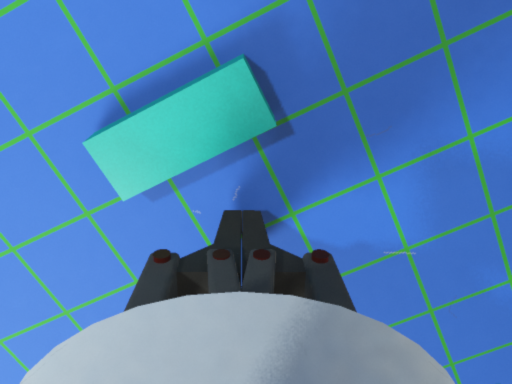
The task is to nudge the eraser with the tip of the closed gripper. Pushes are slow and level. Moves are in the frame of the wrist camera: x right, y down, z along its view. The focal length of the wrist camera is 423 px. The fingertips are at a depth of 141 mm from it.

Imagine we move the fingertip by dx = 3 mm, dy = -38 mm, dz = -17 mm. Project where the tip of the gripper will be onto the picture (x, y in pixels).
(251, 107)

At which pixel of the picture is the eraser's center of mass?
(181, 129)

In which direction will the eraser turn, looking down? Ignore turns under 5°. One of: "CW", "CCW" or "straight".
CCW
